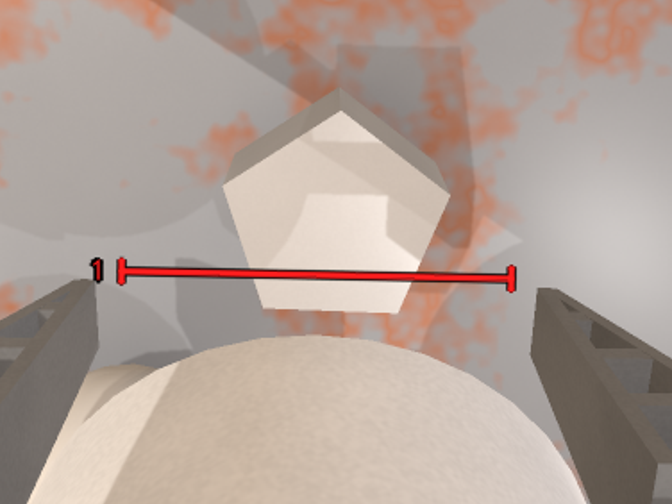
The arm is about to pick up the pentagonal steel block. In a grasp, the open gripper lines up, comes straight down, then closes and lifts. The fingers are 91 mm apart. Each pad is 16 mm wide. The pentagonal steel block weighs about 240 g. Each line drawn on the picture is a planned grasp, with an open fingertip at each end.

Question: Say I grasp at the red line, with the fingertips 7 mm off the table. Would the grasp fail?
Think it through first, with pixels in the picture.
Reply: Open fingertips: (121, 271) and (511, 278)
Way in: clear.
The fingers overlap it by 14 mm from their tips.
Width at the pads: 35 mm
Once gripped, the pads press on it about 20° from head-on.
Weight: about 240 g
Center of mass: (334, 205), 17 mm horizontally from the middle of where it's gripped
The pads can hold that.
Answer: No
